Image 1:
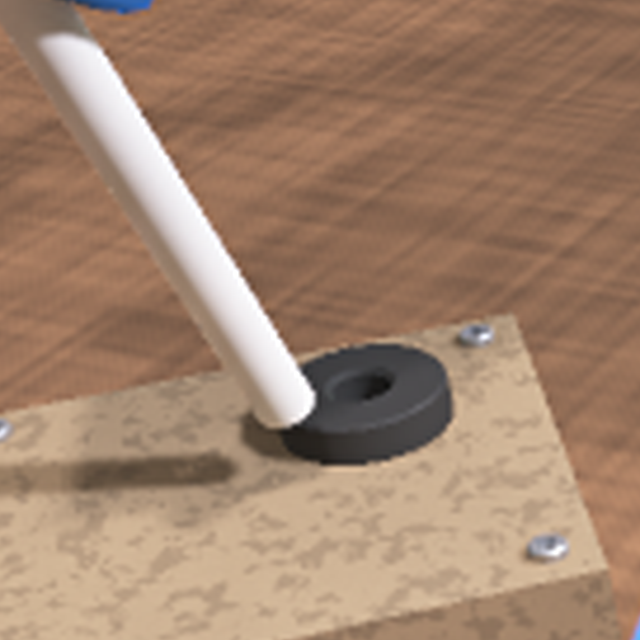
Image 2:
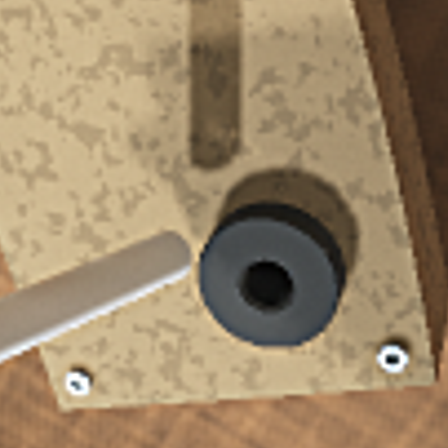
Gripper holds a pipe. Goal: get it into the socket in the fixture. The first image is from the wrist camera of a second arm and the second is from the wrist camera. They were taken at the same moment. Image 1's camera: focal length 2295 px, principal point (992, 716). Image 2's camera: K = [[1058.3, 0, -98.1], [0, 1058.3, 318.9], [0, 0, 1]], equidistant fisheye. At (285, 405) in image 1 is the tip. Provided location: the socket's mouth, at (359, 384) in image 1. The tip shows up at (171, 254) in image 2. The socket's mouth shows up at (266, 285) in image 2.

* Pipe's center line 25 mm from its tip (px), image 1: (185, 247)
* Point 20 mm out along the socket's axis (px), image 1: (321, 230)
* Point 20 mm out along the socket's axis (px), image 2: (229, 360)
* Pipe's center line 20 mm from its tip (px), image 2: (77, 295)
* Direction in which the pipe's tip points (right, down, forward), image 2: [0.75, -0.29, 0.59]
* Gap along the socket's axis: 4.7 mm
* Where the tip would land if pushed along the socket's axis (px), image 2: (182, 239)
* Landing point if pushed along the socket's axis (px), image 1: (295, 441)
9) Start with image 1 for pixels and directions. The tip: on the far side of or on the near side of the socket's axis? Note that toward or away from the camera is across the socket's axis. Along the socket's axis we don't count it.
Near side
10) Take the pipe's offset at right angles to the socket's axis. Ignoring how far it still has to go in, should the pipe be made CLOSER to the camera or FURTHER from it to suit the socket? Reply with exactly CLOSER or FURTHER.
FURTHER
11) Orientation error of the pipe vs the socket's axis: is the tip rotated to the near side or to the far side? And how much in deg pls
15° to the far side
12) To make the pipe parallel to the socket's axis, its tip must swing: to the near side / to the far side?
Near side
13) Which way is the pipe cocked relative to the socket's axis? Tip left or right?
Right
